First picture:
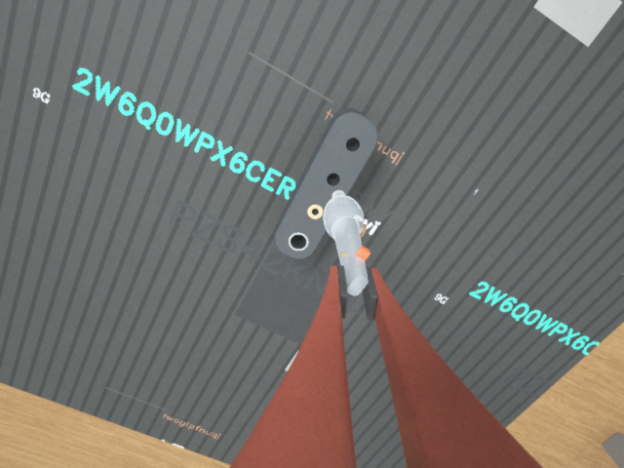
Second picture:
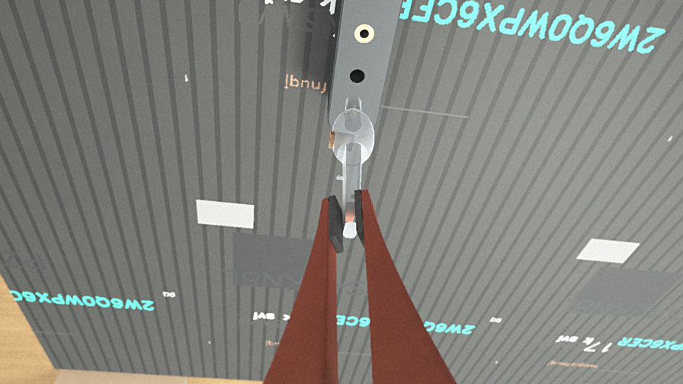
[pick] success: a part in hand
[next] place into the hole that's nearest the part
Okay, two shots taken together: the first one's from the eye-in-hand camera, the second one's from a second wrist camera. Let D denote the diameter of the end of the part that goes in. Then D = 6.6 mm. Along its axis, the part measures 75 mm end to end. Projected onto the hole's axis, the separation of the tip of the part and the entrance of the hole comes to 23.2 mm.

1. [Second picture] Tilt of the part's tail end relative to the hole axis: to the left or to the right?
left
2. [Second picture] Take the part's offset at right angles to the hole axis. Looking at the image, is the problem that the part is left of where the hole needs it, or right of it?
It's left of it.
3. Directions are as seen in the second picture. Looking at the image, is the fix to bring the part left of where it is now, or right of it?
The fix is to bring it right.
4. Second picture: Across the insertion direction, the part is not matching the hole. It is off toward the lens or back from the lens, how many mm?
Toward the lens, 1.3 mm.
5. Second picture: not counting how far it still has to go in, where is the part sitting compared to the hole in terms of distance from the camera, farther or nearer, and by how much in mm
nearer, 1.3 mm
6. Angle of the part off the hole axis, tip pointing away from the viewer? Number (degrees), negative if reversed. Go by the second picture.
+2
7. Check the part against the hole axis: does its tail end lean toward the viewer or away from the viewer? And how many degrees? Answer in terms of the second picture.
toward, 2°
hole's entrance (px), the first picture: (333, 179)
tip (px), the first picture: (338, 196)
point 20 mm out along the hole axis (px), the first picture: (334, 190)
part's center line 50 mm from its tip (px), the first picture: (349, 246)
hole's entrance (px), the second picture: (357, 76)
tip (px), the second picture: (353, 102)
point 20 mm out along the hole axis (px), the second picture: (358, 100)
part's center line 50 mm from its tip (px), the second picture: (351, 178)
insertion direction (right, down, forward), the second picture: [0.00, -0.69, 0.72]
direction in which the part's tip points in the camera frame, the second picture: [0.03, -0.67, 0.74]
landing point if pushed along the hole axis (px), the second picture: (352, 74)
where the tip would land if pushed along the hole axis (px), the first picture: (336, 183)
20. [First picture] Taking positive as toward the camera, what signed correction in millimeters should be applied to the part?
+2.2 mm
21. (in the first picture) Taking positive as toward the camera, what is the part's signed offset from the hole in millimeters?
-2.2 mm
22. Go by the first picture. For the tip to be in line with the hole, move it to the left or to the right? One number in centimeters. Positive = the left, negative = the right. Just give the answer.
+0.14
